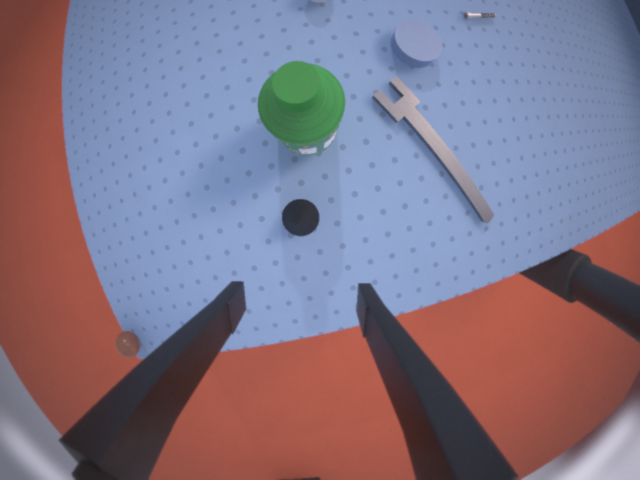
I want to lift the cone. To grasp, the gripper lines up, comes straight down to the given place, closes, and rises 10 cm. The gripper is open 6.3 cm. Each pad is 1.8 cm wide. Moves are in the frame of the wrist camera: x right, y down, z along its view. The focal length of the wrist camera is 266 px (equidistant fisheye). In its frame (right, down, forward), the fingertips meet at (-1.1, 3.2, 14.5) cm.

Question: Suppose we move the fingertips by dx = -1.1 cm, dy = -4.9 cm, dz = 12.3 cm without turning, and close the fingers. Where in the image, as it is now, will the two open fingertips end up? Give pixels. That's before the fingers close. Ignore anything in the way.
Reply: (267, 222) and (329, 222)

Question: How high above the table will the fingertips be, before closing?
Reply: 3.0 cm

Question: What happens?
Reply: It's held firmly, and lifts cleanly.

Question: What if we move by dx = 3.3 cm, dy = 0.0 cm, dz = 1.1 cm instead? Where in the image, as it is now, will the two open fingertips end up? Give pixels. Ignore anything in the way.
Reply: (304, 293) and (407, 292)

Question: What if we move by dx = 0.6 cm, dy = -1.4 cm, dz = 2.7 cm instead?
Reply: (265, 266) and (361, 267)

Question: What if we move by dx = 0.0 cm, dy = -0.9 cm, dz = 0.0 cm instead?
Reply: (244, 279) and (357, 281)

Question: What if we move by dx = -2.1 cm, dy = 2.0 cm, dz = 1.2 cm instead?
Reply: (220, 320) and (318, 325)

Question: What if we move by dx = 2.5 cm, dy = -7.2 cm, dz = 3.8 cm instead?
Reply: (294, 182) and (383, 184)

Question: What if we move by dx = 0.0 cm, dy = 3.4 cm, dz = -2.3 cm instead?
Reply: (237, 367) and (360, 371)

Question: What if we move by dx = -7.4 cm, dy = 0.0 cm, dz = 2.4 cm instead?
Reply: (160, 283) and (239, 288)

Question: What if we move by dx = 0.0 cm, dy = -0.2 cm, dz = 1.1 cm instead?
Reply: (250, 288) and (354, 289)
